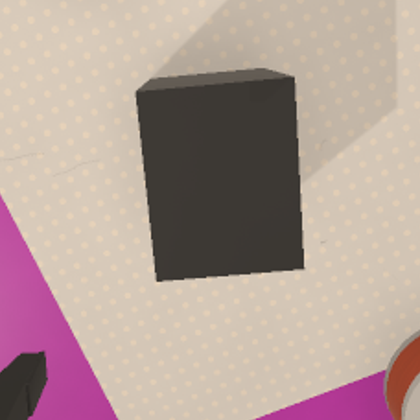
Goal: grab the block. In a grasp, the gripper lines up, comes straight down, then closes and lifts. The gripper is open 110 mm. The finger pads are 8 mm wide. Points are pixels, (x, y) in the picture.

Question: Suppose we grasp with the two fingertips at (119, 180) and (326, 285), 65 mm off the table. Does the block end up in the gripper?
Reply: No
